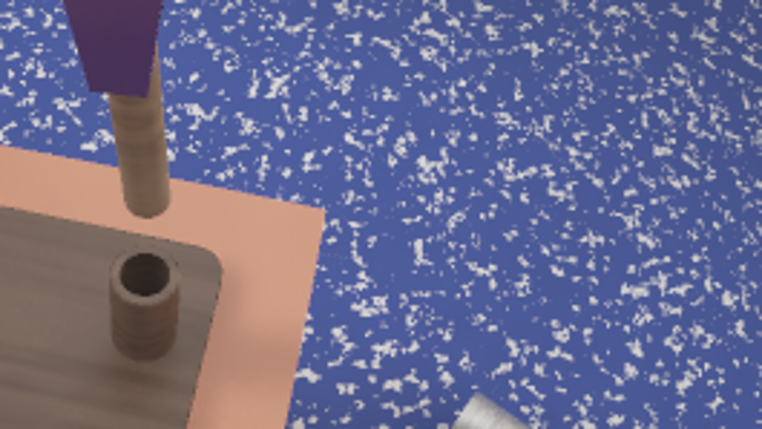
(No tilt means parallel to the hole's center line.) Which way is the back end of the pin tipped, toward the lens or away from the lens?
Toward the lens

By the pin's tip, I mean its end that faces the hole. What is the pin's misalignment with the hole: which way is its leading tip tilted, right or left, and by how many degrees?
Right, 4 degrees
